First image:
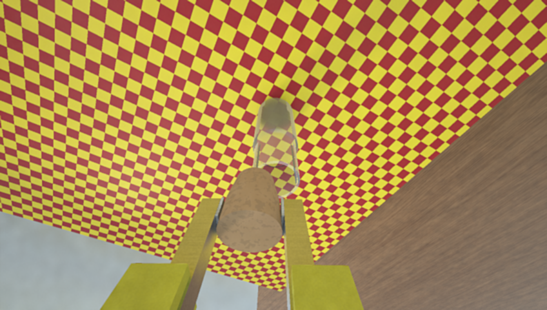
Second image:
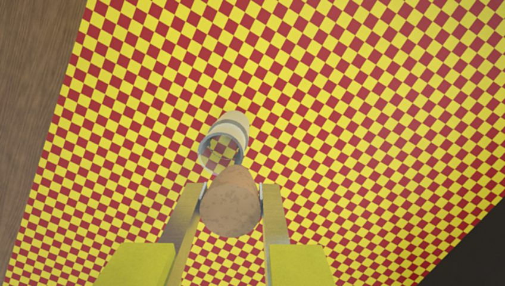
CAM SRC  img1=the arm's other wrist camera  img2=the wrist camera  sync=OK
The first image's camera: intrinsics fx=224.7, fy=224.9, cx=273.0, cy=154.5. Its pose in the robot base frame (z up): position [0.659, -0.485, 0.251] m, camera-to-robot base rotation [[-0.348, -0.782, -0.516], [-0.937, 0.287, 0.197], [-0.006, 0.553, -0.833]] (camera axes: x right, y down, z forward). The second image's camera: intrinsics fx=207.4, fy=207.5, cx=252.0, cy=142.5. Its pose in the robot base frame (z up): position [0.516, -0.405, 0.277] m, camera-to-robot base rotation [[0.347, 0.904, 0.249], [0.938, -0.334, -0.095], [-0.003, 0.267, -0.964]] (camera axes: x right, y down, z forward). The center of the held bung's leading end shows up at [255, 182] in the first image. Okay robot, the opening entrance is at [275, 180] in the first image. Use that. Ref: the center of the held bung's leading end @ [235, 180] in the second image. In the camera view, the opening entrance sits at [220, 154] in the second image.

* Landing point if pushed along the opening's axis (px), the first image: [257, 166]
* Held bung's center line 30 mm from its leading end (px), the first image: [251, 218]
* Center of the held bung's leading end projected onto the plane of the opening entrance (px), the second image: [237, 170]
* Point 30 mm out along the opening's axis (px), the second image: [213, 169]
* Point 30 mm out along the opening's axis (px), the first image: [275, 211]
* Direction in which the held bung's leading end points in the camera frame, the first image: [0.01, -0.55, 0.83]
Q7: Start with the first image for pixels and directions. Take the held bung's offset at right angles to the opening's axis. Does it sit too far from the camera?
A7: No.
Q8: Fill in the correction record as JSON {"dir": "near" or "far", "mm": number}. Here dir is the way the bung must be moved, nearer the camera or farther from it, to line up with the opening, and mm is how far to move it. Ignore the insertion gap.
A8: {"dir": "far", "mm": 13}
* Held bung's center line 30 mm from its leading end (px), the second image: [231, 202]
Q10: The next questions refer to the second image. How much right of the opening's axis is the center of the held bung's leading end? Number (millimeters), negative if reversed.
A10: 17
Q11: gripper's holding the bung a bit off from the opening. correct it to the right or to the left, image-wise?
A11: to the left
